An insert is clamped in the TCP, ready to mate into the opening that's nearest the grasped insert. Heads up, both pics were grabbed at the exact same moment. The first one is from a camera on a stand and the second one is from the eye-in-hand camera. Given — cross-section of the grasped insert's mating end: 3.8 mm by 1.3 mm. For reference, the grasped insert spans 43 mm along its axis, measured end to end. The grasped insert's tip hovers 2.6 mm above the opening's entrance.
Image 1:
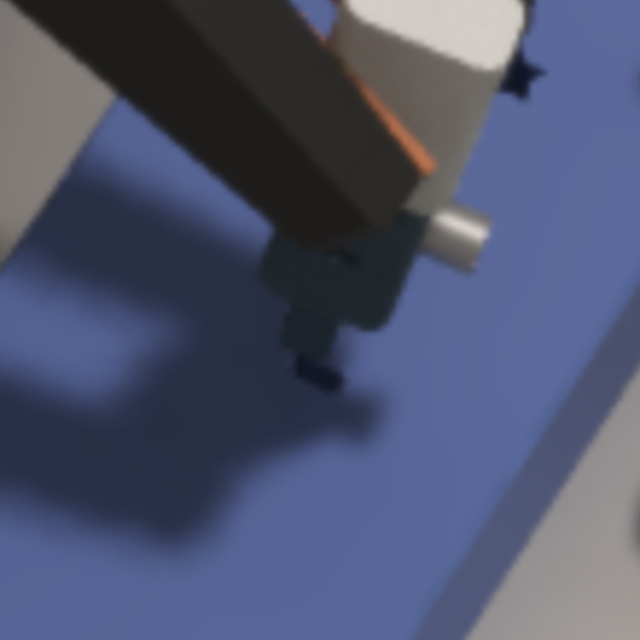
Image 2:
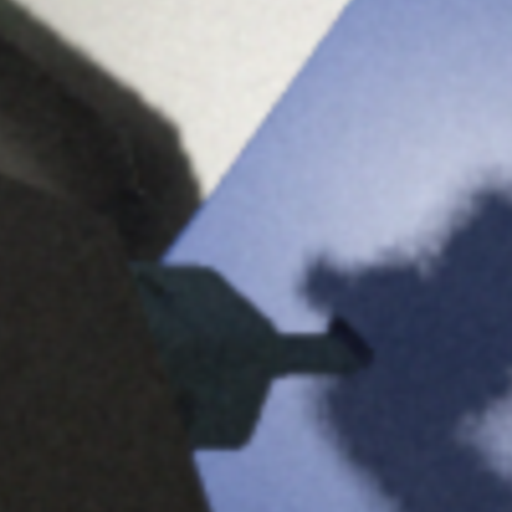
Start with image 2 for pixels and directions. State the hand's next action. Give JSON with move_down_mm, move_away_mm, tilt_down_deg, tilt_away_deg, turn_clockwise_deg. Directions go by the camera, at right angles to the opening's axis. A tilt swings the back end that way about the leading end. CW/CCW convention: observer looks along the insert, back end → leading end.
{"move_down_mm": -0.8, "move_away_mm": 0.6, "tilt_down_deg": 4, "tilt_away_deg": -13, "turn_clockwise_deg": 13}
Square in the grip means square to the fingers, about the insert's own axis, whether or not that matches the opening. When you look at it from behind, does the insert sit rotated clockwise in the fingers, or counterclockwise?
counterclockwise
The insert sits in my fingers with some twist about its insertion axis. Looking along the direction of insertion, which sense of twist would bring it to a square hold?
Clockwise
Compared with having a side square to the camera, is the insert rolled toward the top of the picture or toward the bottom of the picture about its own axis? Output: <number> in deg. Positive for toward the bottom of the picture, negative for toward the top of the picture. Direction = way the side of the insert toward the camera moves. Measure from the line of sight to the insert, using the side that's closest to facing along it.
33.9
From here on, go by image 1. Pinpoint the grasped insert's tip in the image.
(302, 347)
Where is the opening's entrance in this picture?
(316, 373)
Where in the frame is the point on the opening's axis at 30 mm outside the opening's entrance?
(300, 145)
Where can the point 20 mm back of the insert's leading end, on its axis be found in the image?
(361, 196)
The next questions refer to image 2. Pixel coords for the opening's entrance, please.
(349, 341)
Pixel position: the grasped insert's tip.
(341, 354)
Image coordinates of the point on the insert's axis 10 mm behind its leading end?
(240, 354)
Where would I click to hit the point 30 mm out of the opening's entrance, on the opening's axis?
(101, 365)
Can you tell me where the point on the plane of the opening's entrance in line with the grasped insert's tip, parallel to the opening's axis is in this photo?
(359, 352)
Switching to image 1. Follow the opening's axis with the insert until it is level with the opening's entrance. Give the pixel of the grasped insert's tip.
(304, 366)
